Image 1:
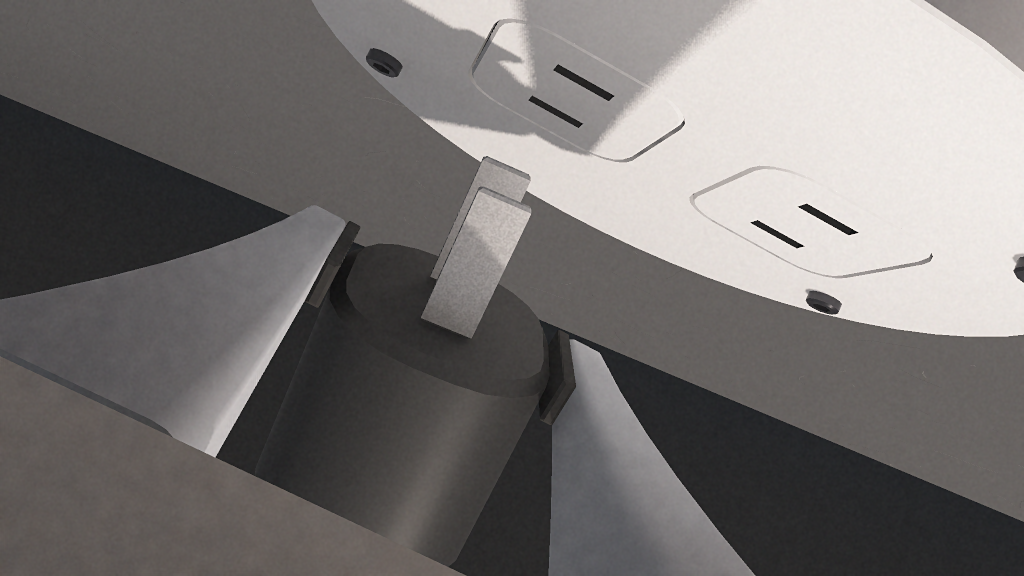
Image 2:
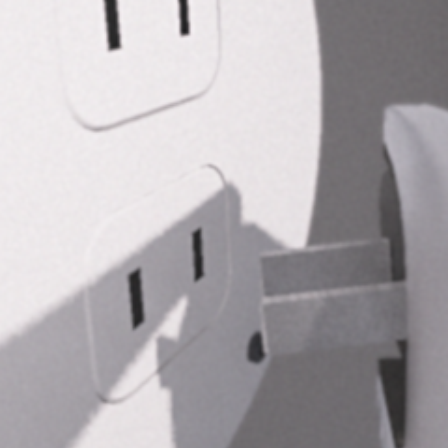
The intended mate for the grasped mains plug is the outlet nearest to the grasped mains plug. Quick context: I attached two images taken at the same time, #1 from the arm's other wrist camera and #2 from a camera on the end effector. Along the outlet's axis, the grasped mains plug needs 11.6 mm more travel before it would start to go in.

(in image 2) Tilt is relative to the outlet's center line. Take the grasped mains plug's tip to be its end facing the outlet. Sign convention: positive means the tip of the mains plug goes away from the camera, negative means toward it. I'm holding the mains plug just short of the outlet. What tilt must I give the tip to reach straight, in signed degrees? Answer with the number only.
24
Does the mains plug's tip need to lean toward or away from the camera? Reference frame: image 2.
It needs to lean away from the camera.
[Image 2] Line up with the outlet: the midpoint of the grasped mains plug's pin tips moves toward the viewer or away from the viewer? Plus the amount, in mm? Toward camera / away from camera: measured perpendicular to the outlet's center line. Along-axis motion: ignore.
toward, 2.7 mm
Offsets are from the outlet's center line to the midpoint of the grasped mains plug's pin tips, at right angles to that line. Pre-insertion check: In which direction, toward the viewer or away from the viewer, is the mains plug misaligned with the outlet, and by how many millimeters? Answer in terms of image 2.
Away from the viewer, 2.7 mm
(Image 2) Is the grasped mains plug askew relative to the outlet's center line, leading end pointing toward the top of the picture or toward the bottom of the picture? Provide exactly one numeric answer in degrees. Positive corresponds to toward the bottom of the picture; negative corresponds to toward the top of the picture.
19
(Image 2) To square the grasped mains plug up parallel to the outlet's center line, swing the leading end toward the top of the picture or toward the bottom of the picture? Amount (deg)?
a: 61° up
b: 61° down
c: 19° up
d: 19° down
c
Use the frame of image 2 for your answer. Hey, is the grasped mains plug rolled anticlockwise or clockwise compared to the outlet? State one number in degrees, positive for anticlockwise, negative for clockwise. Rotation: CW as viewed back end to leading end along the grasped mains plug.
-1
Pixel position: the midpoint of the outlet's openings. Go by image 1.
(568, 98)
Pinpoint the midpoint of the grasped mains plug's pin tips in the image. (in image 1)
(507, 180)
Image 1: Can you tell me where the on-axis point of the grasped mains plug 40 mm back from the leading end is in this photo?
(380, 454)
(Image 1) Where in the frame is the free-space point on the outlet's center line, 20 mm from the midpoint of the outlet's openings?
(492, 251)
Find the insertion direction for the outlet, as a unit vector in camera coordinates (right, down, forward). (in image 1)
[0.44, -0.89, 0.16]
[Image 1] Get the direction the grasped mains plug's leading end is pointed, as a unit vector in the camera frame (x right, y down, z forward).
[0.41, -0.84, -0.35]
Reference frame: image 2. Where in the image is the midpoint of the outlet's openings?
(169, 275)
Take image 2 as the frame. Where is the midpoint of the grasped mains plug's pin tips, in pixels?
(260, 300)
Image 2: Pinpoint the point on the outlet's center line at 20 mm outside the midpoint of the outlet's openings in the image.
(318, 308)
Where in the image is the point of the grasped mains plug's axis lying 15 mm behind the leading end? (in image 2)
(385, 285)
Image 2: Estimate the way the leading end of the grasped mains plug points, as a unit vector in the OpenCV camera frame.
[-0.99, 0.11, -0.06]
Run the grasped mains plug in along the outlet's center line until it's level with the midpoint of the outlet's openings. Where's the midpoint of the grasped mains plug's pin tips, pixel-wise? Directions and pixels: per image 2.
(179, 282)
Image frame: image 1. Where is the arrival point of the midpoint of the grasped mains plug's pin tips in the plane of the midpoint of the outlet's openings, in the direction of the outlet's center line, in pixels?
(550, 94)
